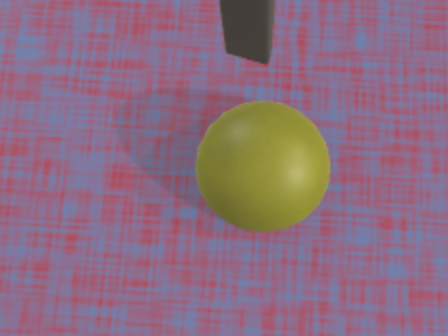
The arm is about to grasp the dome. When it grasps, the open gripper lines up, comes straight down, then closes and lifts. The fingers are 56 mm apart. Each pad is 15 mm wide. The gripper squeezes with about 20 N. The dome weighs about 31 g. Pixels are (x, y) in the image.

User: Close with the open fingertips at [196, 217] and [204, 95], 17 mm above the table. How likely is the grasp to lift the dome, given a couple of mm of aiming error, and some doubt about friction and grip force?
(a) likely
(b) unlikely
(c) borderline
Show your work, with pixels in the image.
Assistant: Way in: clear.
The fingers overlap it by 5 mm from their tips.
They meet a corner or a slope.
That's too steep for friction to hold.
Answer: b
